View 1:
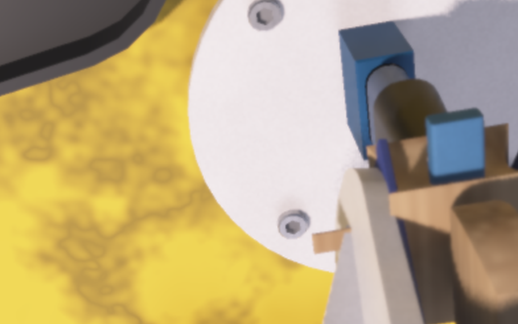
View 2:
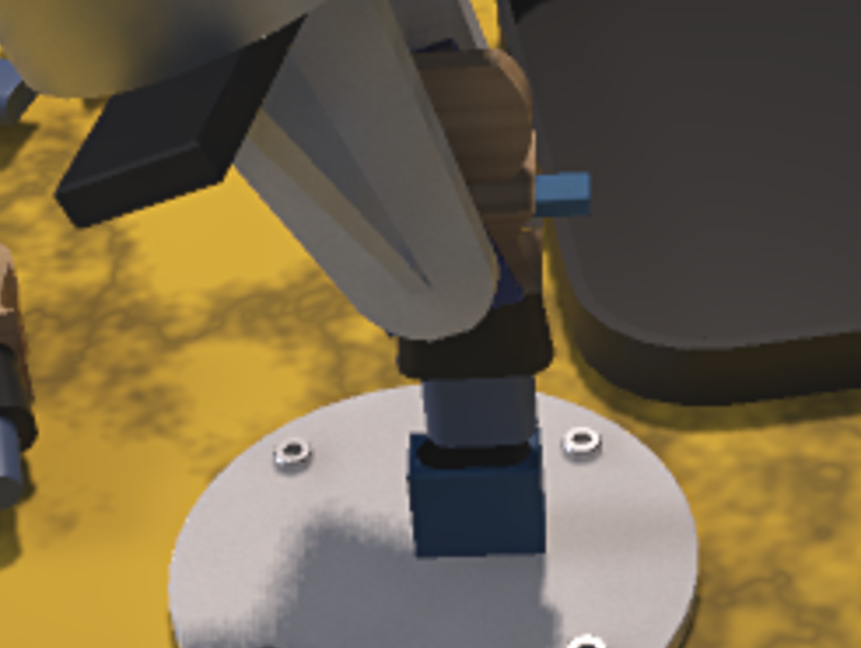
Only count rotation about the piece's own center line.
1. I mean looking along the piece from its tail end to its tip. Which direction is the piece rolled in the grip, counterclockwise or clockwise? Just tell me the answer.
counterclockwise
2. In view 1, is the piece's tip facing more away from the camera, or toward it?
away
